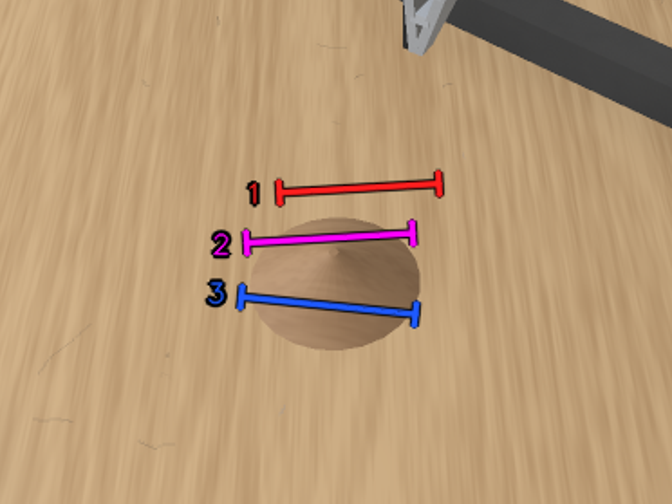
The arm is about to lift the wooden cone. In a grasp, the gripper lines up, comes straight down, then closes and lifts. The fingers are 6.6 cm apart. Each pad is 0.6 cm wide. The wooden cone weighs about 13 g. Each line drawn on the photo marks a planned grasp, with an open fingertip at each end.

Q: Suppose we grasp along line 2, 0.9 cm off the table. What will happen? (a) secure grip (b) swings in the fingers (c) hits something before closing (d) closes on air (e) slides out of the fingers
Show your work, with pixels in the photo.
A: Open fingertips: [246, 242] and [412, 233]
Way in: clear.
The fingers overlap it by 0.3 cm from their tips.
They meet a corner or a slope.
That's too steep for friction to hold.
Answer: e
